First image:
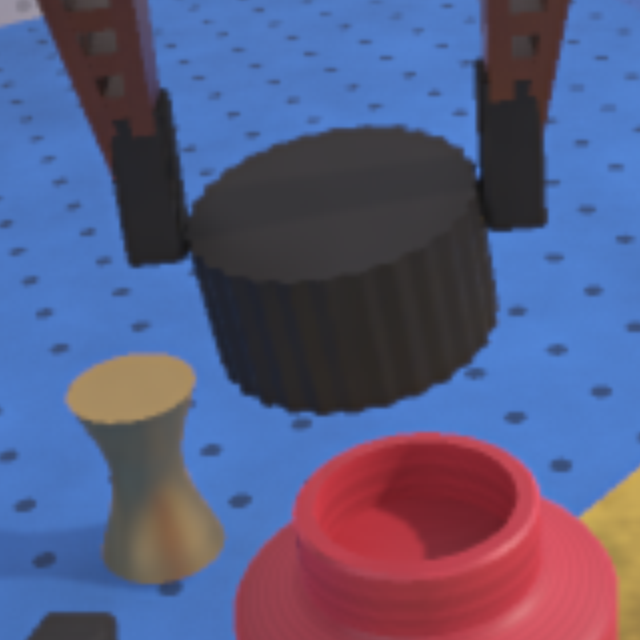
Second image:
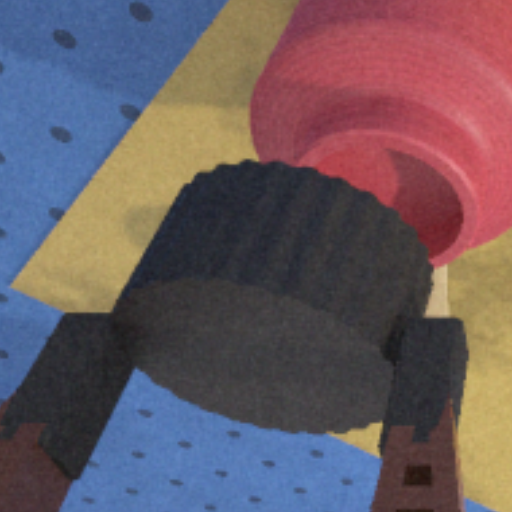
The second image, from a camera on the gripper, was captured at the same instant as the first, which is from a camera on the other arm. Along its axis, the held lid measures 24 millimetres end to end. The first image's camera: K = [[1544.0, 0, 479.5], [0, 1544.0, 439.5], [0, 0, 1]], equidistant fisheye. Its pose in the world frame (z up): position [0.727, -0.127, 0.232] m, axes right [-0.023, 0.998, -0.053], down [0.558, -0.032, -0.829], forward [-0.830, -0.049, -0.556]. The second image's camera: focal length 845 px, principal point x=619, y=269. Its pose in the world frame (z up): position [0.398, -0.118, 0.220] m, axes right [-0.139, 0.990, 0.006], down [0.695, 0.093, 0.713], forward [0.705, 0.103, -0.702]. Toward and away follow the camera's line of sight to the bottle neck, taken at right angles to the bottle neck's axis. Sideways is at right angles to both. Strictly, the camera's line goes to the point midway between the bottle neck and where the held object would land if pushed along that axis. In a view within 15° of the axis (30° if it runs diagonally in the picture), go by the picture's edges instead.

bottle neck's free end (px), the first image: x=415, y=498
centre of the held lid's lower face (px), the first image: x=358, y=325
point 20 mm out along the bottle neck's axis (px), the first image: x=405, y=395
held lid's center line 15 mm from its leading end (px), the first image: x=341, y=248
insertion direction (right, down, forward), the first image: [0.05, 0.83, 0.56]
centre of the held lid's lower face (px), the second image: x=307, y=252
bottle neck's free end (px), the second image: x=384, y=209
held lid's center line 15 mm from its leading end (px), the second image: x=279, y=320
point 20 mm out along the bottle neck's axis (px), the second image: x=364, y=277
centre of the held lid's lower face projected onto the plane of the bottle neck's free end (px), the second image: x=340, y=162
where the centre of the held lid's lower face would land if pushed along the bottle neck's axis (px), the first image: x=372, y=459

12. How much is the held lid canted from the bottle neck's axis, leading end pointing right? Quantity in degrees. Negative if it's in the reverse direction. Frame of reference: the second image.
3

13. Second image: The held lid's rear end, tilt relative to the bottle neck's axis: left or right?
left

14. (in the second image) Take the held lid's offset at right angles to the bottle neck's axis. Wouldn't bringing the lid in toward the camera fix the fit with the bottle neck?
No

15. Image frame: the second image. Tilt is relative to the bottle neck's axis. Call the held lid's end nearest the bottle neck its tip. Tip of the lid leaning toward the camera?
Yes

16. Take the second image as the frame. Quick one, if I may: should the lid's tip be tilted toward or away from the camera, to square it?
Away

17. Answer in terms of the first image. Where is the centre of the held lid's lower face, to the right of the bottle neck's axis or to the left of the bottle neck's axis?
left

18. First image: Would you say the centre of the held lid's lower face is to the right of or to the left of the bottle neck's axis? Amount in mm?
6 mm left
